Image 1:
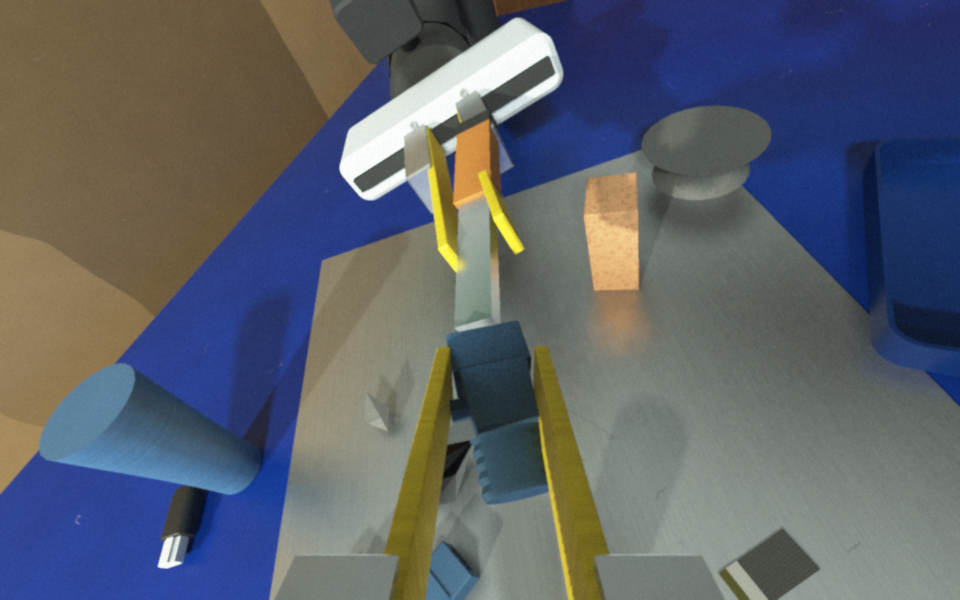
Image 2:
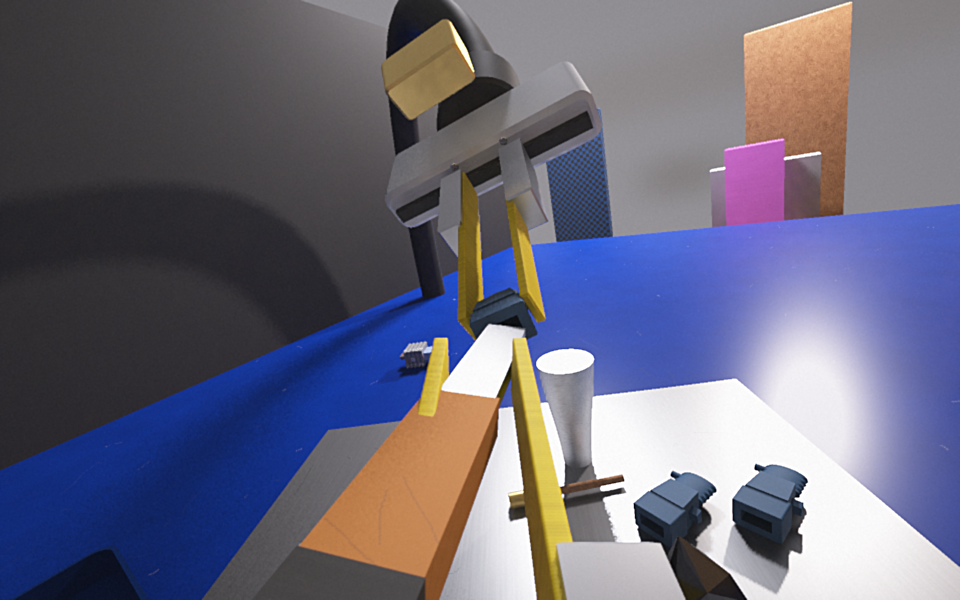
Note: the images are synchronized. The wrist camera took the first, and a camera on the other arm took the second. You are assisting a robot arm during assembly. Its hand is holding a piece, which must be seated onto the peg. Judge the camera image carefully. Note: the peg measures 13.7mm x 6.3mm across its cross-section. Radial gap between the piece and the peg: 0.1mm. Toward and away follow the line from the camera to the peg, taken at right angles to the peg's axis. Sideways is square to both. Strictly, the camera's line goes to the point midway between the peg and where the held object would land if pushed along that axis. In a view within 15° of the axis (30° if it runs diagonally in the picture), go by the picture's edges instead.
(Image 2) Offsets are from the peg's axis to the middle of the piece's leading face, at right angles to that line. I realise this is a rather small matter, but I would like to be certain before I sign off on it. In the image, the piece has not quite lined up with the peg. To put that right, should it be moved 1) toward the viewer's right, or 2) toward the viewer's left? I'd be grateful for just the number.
1
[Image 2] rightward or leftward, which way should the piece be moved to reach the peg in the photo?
rightward
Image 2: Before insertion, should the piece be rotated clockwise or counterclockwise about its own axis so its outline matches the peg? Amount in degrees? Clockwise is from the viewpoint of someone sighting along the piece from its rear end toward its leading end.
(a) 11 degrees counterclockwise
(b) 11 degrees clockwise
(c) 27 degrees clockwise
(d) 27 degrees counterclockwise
d
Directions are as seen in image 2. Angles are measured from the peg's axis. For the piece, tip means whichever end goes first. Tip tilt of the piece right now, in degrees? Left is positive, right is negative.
-12°
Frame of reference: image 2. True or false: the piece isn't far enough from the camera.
False
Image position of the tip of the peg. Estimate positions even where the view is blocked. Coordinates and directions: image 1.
(477, 327)
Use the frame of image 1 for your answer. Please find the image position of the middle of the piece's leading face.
(483, 341)
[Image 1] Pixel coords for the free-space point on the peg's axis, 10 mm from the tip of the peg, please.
(477, 354)
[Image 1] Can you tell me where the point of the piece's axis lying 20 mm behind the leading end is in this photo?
(498, 397)
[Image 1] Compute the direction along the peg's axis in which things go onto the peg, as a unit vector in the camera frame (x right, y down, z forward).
[0.00, -0.82, 0.58]
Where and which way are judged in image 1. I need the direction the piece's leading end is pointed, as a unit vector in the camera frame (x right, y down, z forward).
[-0.21, -0.73, 0.65]
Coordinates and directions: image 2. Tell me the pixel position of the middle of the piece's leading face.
(503, 329)
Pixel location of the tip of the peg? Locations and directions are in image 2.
(506, 334)
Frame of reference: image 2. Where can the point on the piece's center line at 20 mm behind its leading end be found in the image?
(501, 314)
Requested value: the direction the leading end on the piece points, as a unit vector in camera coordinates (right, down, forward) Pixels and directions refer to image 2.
[0.00, 0.25, -0.97]
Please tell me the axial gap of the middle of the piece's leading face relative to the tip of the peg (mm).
5.8
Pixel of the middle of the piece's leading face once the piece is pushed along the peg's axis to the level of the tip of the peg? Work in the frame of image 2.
(501, 334)
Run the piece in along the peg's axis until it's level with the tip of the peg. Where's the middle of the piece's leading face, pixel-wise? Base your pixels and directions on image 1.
(483, 325)
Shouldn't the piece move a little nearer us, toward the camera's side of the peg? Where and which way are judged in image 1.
No
